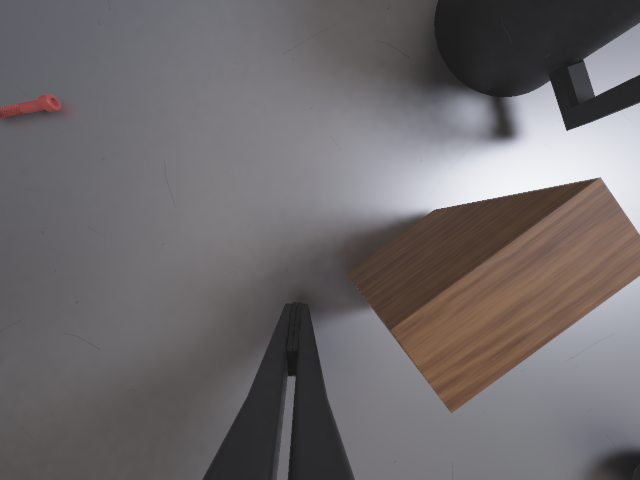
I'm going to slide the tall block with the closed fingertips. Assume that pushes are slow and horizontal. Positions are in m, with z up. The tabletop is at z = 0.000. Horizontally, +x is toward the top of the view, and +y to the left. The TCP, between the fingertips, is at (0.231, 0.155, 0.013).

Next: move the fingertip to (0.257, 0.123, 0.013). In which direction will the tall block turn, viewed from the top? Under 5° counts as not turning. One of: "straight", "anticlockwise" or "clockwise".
clockwise
